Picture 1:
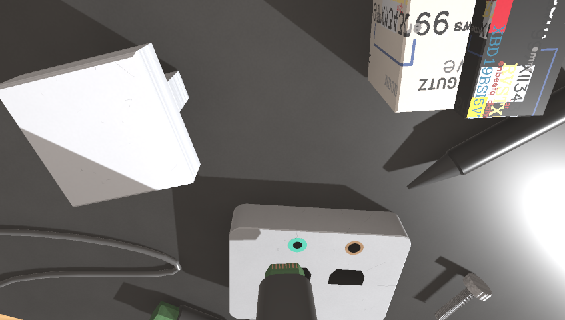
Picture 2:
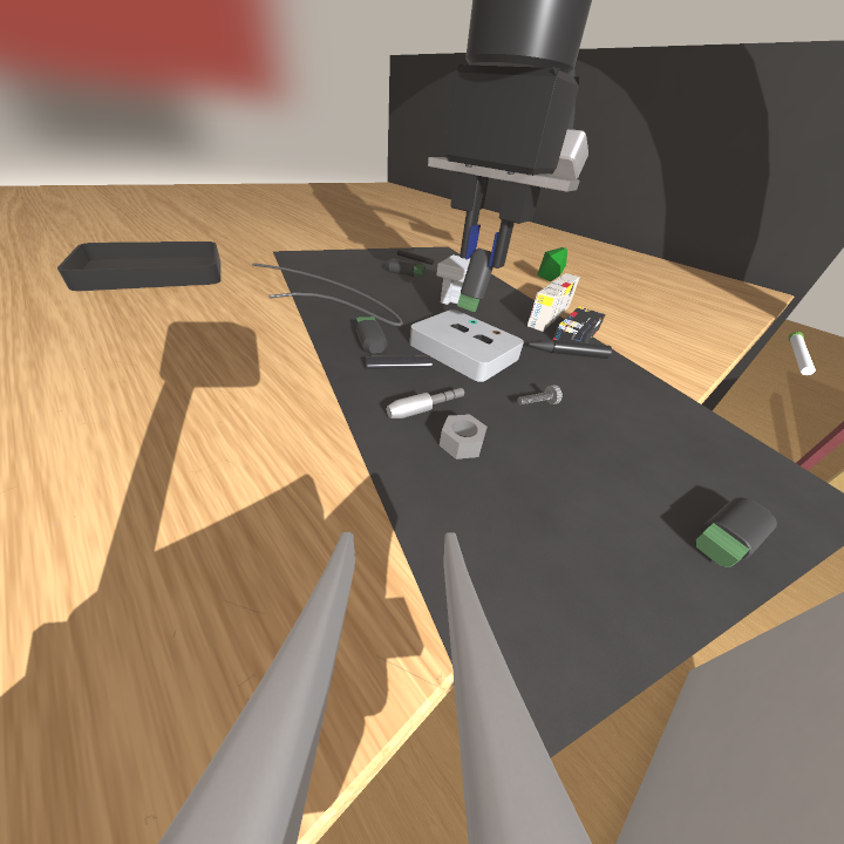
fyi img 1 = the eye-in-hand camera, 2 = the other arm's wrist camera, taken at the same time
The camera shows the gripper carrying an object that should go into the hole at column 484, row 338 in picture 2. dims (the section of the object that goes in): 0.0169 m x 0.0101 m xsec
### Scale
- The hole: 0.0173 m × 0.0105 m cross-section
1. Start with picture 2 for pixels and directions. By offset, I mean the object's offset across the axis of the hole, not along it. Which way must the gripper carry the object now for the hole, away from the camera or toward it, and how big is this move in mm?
Toward the camera, 28.6 mm.
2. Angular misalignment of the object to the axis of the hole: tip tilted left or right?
Left
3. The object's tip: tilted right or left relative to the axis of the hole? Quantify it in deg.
8° left
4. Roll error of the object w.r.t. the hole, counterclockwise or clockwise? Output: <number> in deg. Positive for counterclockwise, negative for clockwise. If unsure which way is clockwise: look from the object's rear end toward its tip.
6
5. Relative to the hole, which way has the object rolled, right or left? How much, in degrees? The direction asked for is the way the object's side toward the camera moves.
6° right
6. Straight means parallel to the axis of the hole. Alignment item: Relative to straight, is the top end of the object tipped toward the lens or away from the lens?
The top end is tipped 15° away from the lens.
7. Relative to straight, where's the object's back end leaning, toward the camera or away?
It's leaning away from the camera.
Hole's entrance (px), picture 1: (346, 277)
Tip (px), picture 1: (284, 273)
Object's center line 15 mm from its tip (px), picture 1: (285, 295)
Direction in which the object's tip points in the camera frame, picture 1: [-0.01, -0.23, 0.97]
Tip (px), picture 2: (467, 308)
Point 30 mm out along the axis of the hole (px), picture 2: (491, 305)
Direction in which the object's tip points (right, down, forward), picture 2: [-0.26, 0.86, 0.44]
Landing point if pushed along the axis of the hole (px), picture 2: (464, 321)
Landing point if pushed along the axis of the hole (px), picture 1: (284, 253)
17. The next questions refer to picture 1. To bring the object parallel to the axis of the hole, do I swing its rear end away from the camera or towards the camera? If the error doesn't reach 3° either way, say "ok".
Away
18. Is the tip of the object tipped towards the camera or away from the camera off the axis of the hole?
Away
